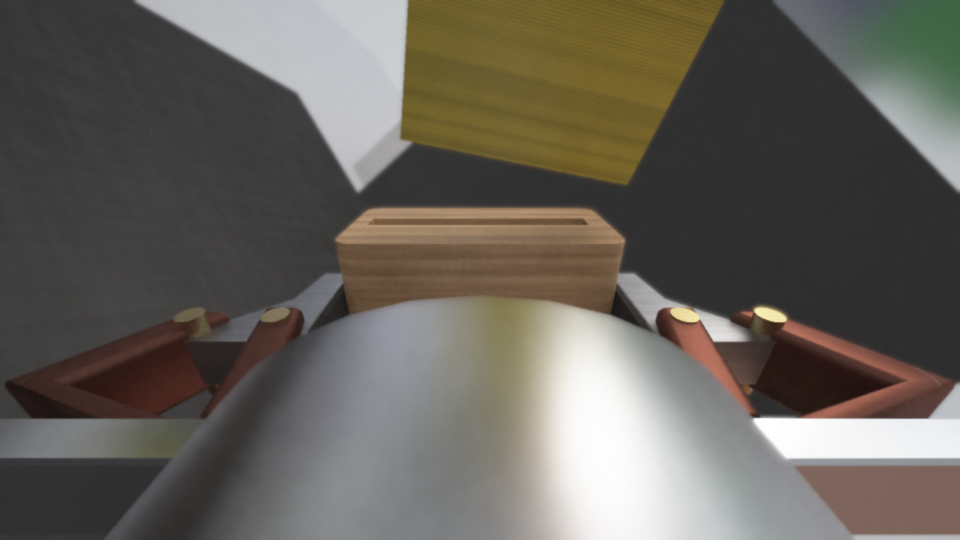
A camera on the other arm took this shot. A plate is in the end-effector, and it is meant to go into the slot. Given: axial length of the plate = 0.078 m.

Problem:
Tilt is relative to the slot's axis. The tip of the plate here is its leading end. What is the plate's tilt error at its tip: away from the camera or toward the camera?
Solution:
The tip is off by 14° away from the camera.
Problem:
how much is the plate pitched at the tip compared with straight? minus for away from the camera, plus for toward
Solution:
-14°
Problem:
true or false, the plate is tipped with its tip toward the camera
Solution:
false
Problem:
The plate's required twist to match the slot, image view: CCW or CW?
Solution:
CW
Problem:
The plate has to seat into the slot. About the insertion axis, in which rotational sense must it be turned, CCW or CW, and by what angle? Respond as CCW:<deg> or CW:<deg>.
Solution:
CW:2
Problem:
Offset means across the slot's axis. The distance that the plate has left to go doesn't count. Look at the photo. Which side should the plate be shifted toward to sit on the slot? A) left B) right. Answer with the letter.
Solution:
A
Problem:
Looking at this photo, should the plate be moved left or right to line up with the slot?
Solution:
It should be moved left.
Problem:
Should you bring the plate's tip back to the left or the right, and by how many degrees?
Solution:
The right, 12°
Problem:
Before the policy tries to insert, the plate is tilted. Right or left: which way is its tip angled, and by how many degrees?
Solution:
Left, 12 degrees
